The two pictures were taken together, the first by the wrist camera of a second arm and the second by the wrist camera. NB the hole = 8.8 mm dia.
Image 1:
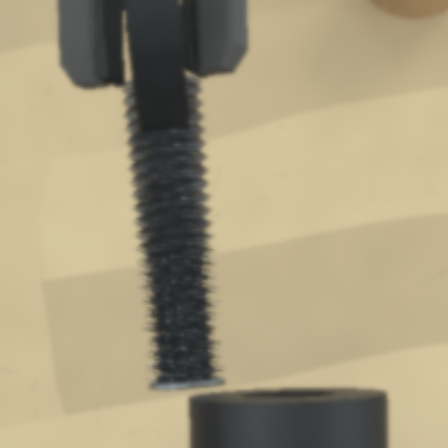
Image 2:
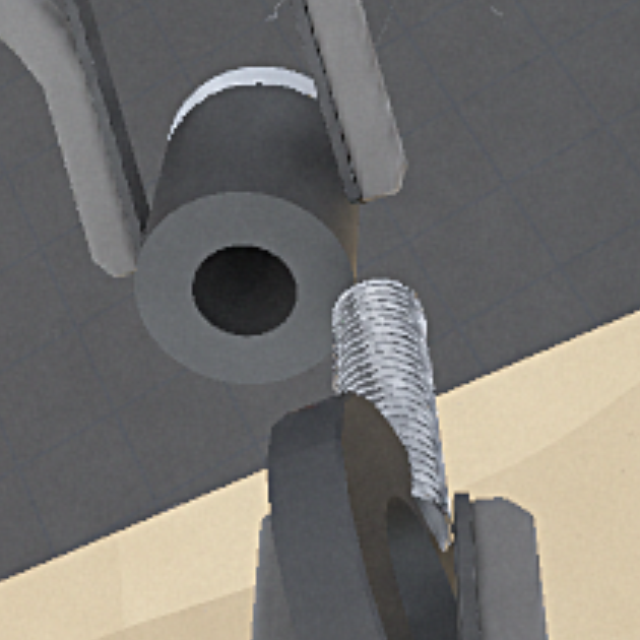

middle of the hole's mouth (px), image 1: (287, 394)
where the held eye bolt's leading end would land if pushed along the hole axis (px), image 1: (187, 392)
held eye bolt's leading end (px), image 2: (377, 317)
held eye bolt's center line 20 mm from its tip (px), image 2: (389, 455)
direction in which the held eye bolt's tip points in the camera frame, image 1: [0.08, 0.99, 0.06]
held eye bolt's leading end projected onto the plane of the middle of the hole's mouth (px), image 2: (377, 314)

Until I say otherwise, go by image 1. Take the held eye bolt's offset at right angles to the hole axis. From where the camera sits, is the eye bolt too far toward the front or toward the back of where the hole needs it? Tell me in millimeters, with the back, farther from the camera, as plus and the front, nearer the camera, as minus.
+6.1 mm
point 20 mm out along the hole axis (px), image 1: (282, 176)
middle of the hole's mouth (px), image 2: (244, 291)
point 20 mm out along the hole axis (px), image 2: (224, 428)
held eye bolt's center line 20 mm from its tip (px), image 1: (169, 181)
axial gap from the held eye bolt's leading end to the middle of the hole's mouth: 0.5 mm

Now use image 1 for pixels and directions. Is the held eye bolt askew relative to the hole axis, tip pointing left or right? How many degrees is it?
3 deg right

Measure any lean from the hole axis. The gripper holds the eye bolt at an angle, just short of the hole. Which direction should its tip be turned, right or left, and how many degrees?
Left, 3 degrees
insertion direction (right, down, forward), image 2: [0.03, -0.56, 0.83]
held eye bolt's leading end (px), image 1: (186, 387)

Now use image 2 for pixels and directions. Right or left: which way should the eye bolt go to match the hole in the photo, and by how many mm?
Left, 11.3 mm
